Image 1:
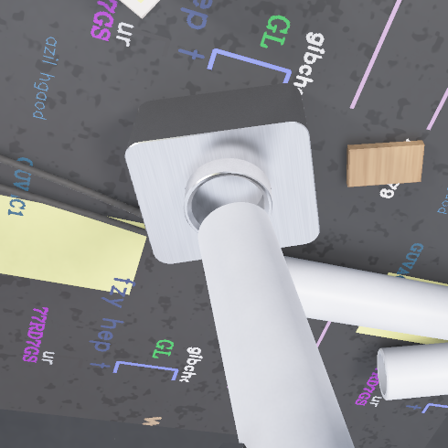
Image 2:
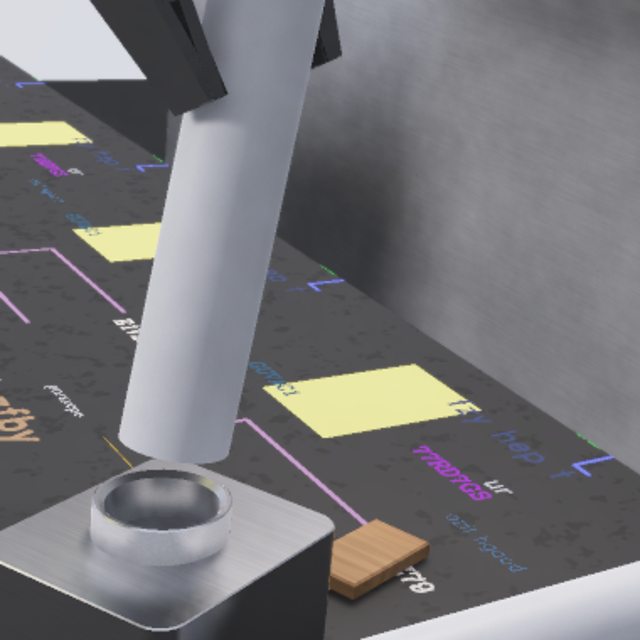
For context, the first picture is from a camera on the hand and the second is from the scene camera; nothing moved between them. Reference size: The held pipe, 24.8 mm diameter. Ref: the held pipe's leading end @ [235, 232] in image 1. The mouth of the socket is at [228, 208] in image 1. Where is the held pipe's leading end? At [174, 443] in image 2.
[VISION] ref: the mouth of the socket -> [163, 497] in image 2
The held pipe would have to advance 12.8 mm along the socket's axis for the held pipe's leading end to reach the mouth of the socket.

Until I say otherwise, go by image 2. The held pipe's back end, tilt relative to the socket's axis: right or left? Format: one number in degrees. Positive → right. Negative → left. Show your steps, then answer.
Leading end at [174, 443]
50 mm back along its center line: [218, 231]
If it were straight, that would be at [187, 234]
The difference has a component of 31.0 px right
At about 4.66 px/mm, that's 31.0 / 4.66 = 6.7 mm
Its back end leans asin(6.7 / 50) = 8° that way, so its leading end points left
=> 8
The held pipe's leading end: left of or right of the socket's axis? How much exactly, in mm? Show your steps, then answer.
Leading end at [174, 443], socket at [163, 497]
Gap along the axis ≈ 12.8 mm
Pushed straight in, it lands at [170, 494]
Its miss has a component of 7.7 px right
Scale that way ≈ 4.5 px/mm
Offset = 7.7 / 4.5 = 1.7 mm
=> 1.7 mm right
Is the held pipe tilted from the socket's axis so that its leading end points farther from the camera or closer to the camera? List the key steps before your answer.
If it were straight, the held pipe would be seen about 65° from end-on
It's seen about 72° from end-on
Its back end leans 72 - 65 = 7° farther from the camera, so its leading end points closer to the camera
=> Closer
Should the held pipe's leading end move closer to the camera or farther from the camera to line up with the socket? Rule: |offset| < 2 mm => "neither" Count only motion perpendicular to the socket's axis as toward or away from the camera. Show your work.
Image 2: leading end at [174, 443], socket at [163, 497]
Image 1: leading end at [235, 232], socket at [228, 208]
Let g be the gap along the axis, d the offset away from image 2's camera, and s the offset to the right in image 2
s ≈ 1.7 mm
In image 2 it looks 12.1 mm out along the axis: 0.89 g + 0.46 d = 12.1
In image 1 it looks 7.8 mm out along the axis: 0.61 g - 0.6 d + 0.52 s = 7.8
Solving: g = 12.8 mm, d = 1.5 mm
=> neither
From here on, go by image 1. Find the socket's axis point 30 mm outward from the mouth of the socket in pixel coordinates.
[227, 268]
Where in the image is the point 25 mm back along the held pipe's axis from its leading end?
[250, 285]
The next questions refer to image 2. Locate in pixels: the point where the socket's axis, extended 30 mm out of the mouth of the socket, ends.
[170, 376]
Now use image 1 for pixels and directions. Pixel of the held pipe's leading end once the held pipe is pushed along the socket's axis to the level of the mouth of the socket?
[235, 208]
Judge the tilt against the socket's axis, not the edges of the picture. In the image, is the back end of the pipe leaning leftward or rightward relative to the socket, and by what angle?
Rightward, 10°
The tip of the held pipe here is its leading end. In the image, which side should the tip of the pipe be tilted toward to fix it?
Right
